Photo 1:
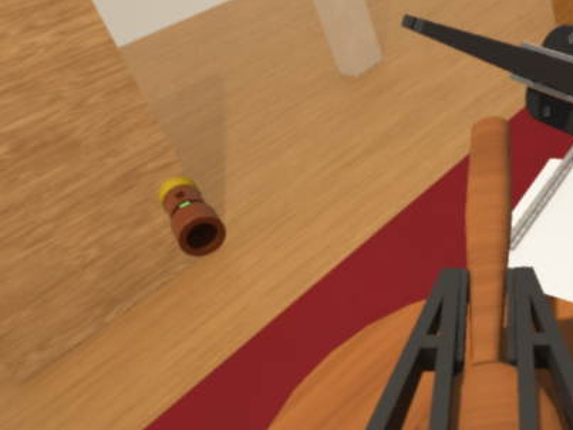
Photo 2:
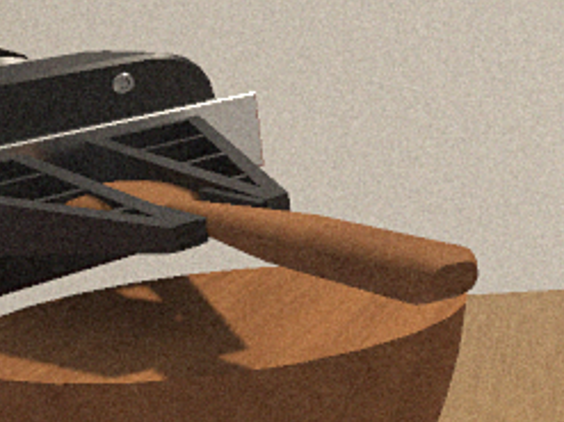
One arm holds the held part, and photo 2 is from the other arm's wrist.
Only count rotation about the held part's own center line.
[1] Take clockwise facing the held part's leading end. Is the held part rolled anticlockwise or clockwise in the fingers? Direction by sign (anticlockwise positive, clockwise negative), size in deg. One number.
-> -11
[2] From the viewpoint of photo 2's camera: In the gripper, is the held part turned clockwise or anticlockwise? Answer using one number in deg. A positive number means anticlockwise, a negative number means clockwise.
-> -11
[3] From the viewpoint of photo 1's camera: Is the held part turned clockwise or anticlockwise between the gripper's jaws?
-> Anticlockwise
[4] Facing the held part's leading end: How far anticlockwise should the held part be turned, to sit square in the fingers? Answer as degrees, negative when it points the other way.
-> +11
